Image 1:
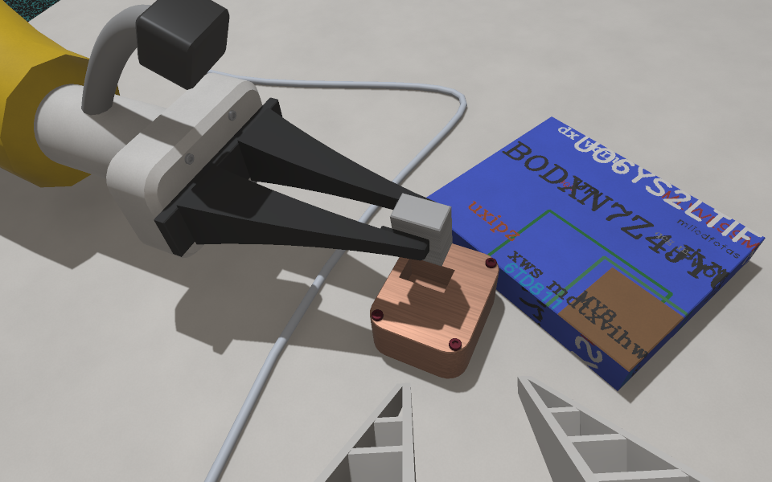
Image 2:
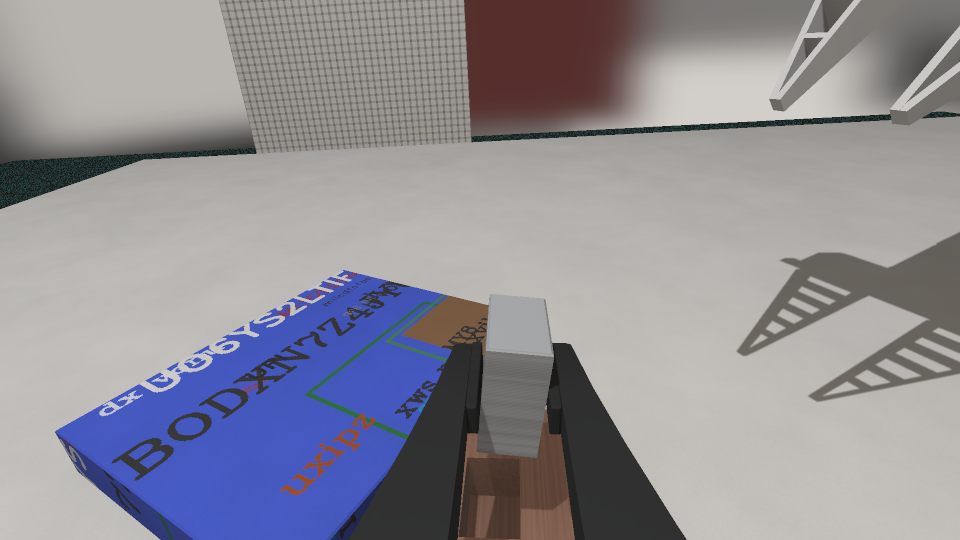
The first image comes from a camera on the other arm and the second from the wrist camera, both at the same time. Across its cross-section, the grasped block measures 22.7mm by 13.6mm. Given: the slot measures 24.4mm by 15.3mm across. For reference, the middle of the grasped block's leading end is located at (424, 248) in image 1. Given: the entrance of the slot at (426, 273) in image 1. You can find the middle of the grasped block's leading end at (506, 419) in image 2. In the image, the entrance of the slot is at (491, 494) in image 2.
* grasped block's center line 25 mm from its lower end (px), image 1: (421, 216)
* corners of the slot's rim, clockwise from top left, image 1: (410, 255), (455, 270), (443, 293), (398, 277)
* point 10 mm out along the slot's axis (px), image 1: (426, 261)
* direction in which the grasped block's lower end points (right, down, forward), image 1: [0.11, 0.56, 0.82]
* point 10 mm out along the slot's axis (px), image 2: (490, 468)
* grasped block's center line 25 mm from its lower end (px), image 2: (517, 335)
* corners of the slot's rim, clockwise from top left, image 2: (467, 457), (519, 458), (520, 539), (458, 536)
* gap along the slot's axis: 26 mm
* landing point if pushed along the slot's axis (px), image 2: (508, 493)
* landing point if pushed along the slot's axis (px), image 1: (424, 280)
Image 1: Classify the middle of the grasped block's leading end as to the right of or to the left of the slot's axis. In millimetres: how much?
left, 1 mm
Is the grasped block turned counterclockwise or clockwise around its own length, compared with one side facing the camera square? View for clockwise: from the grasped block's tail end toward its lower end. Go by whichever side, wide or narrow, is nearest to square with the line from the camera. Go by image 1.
clockwise
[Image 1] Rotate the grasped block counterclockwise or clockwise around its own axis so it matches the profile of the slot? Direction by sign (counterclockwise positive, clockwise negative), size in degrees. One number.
-1
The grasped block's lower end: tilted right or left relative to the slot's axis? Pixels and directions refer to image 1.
right
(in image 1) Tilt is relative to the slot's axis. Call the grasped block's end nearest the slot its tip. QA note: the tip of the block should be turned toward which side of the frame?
Left
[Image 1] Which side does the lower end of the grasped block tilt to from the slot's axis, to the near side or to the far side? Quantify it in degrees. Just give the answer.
far side, 6 degrees
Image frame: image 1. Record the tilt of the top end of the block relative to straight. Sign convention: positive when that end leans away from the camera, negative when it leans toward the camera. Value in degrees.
-6°
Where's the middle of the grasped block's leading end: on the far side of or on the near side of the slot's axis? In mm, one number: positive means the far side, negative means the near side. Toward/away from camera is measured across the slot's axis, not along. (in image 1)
-4
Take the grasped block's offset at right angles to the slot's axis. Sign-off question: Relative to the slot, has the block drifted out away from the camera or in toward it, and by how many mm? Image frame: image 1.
In toward the camera, 4 mm
